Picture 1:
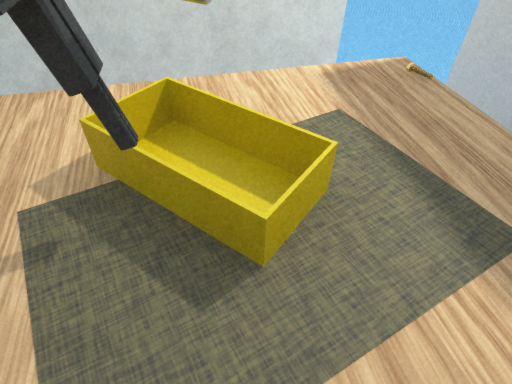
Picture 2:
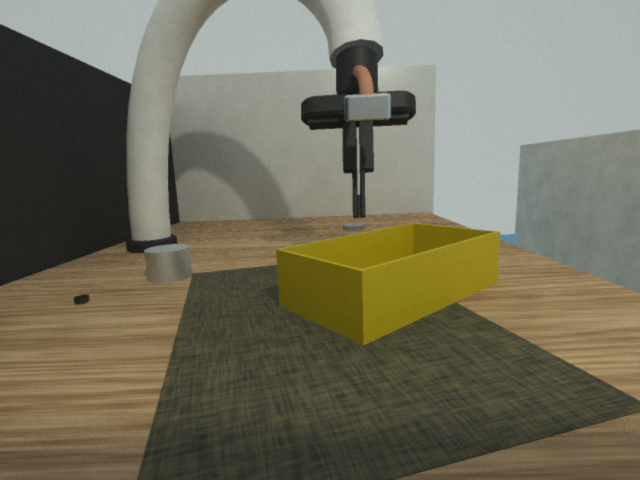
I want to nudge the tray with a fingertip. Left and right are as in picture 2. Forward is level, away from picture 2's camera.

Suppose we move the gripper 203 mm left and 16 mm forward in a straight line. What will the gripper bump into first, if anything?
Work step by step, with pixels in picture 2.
Path of the gripper's tip: (359, 217) to (196, 222)
Height above the table: 76 mm to 76 mm
Nothing is in the way.
Answer: Nothing
